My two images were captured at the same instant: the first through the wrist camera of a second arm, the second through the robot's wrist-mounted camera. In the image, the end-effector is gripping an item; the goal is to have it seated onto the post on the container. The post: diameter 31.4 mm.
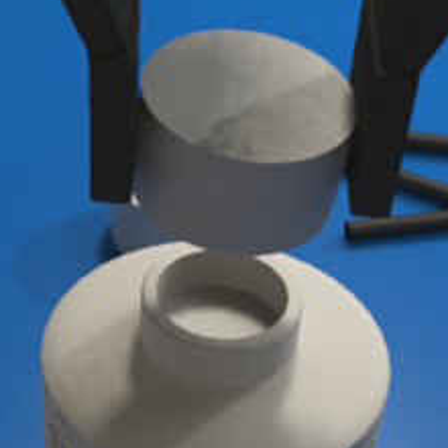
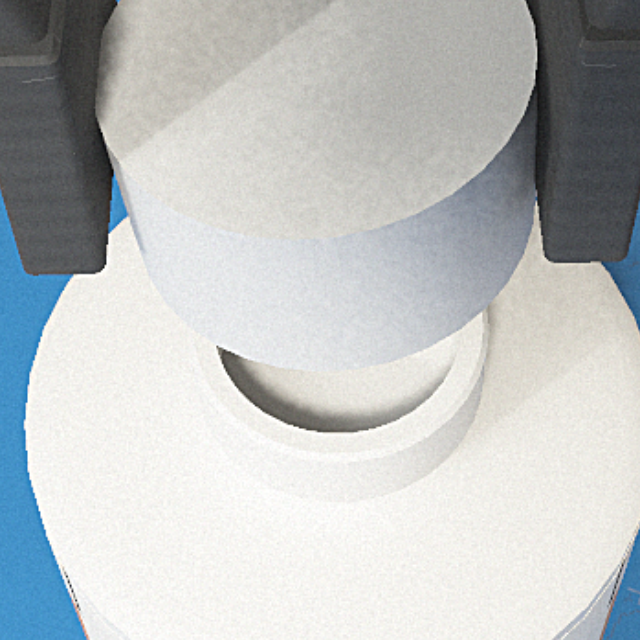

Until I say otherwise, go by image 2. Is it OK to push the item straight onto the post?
Not yet. Swing the item's upper end 4° to the right, pivoting on its bottom. Move the item 1.0 mm away from the viewer. Then slide it straight on.
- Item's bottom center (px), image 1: [232, 187]
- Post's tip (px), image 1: [222, 292]
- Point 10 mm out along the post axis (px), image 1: [226, 252]
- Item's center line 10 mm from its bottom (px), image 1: [240, 141]
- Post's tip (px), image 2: [337, 320]
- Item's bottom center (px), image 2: [333, 197]
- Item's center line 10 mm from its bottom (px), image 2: [323, 130]
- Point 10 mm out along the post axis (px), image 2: [336, 269]
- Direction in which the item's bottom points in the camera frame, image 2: [0.11, 0.62, 0.78]
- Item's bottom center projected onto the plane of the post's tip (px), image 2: [337, 329]
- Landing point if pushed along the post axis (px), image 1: [222, 289]
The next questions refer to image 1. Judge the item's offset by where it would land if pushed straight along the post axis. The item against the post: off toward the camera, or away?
away
